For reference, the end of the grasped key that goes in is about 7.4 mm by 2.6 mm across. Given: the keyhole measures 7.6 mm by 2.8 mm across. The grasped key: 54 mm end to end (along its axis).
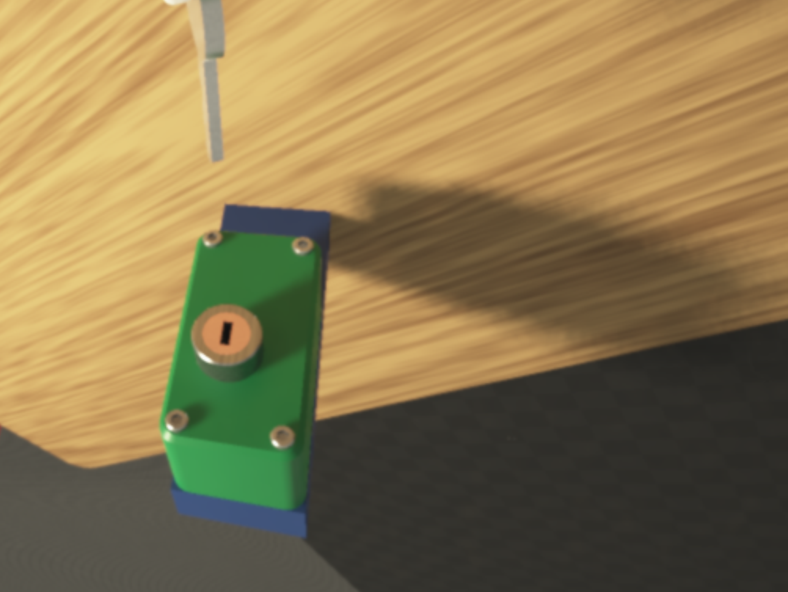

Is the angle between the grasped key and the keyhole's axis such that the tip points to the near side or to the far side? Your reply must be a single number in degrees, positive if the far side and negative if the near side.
-0.5

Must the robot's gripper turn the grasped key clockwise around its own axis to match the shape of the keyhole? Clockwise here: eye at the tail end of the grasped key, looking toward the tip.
Yes

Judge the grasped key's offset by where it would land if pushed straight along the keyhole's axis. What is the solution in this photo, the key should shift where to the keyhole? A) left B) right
A

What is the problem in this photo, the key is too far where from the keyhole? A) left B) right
B

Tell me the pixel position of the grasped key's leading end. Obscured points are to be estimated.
[215, 158]

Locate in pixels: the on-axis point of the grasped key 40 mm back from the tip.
[203, 10]

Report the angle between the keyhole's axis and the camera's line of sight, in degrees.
31.2°

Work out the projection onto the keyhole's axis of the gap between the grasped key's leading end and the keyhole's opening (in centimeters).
7.38 cm

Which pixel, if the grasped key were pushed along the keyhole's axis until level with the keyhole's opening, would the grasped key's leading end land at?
[239, 334]
